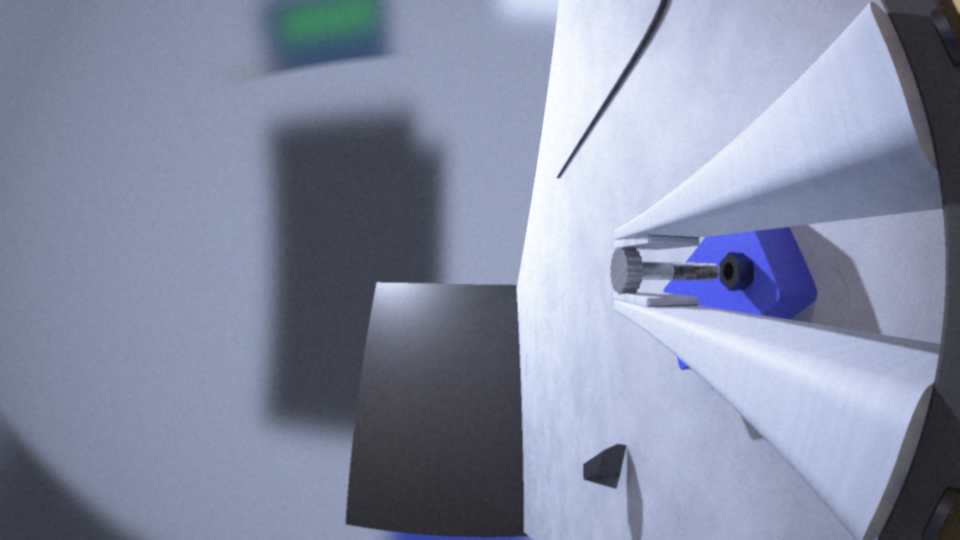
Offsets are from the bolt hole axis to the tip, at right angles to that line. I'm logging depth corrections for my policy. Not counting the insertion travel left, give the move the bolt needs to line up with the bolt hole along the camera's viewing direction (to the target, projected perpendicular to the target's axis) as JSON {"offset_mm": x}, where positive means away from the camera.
{"offset_mm": 16.8}

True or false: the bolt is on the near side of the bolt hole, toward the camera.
True
